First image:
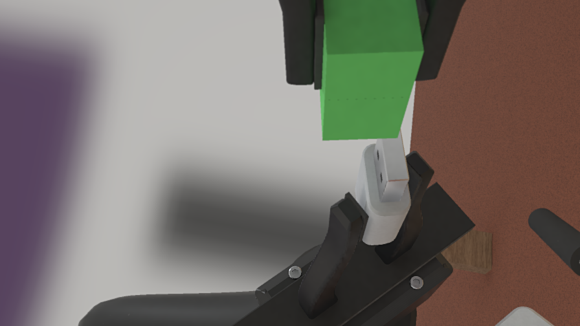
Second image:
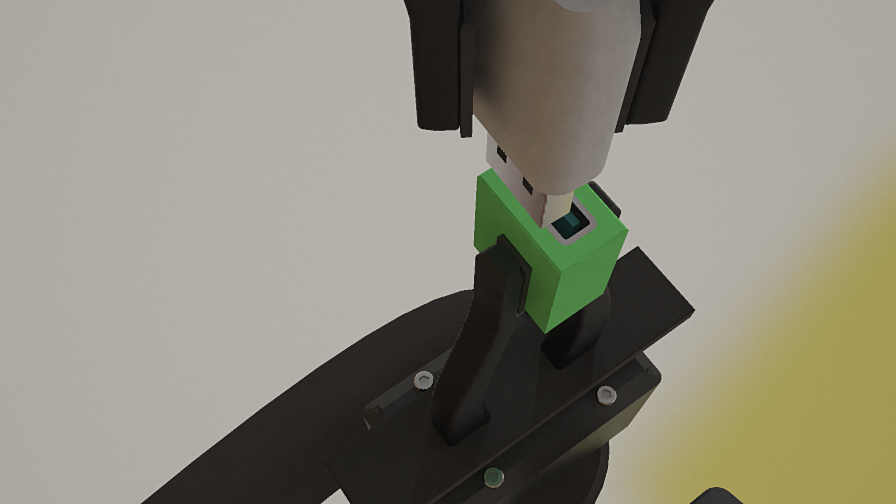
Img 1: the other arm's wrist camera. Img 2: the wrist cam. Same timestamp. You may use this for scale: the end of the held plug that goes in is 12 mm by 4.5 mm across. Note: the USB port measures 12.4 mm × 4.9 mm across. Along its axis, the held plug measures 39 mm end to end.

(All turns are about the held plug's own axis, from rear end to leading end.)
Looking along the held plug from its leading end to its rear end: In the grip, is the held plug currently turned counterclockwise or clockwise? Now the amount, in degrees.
clockwise, 31.3°
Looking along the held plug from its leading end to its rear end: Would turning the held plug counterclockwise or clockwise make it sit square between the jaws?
counterclockwise
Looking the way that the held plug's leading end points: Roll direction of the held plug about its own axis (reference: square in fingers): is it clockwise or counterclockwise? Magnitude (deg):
counterclockwise, 31.3°
